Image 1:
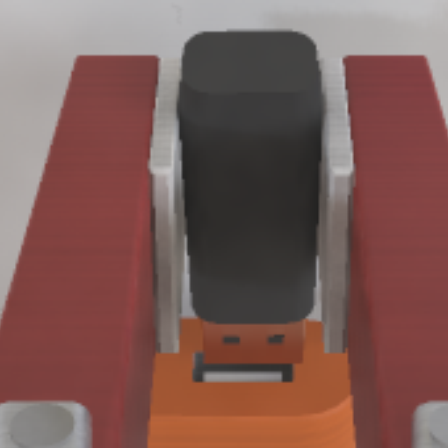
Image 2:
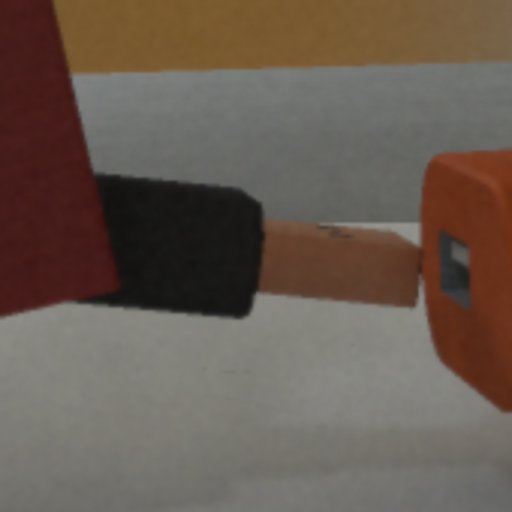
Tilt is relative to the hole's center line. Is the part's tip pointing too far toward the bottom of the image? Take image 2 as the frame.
Yes
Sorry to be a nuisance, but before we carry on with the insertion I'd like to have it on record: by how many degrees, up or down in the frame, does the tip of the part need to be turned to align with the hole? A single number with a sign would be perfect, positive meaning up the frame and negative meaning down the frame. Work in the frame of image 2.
+9°
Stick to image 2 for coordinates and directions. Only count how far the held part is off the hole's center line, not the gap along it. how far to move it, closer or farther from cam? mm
closer, 1.3 mm
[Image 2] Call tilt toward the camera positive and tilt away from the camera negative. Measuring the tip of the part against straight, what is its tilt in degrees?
-2°
